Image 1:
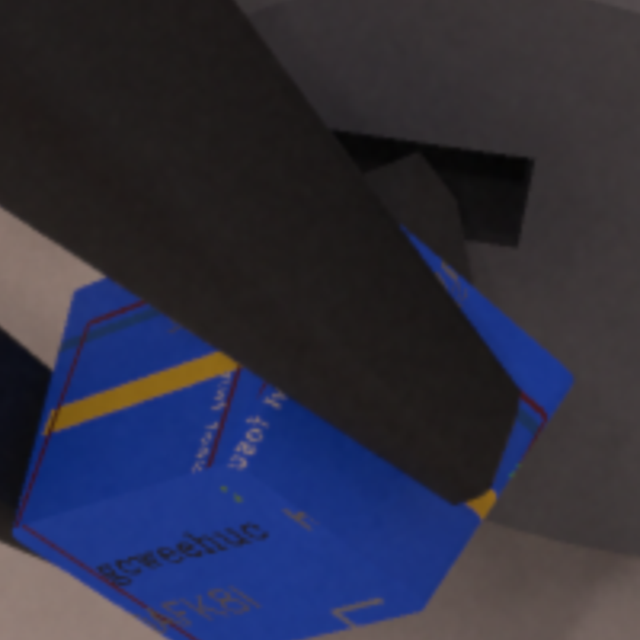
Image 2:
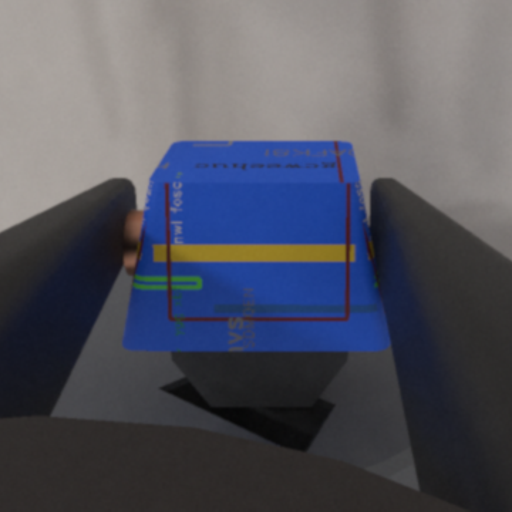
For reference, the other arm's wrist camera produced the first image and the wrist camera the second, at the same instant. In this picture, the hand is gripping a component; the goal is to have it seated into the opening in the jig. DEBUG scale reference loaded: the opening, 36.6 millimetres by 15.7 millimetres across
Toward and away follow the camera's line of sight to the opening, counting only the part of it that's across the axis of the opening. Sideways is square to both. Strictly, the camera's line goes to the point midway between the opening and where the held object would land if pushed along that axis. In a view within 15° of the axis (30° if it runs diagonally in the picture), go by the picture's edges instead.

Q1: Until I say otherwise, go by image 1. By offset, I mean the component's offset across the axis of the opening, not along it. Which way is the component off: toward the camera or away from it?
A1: Away from the camera, 2.5 mm.
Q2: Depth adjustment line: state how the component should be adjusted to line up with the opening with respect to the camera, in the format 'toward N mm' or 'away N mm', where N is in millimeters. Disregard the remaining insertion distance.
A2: toward 2.5 mm
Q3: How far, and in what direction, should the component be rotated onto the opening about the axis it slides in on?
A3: 35.7 degrees clockwise
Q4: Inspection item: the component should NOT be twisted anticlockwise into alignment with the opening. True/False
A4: True
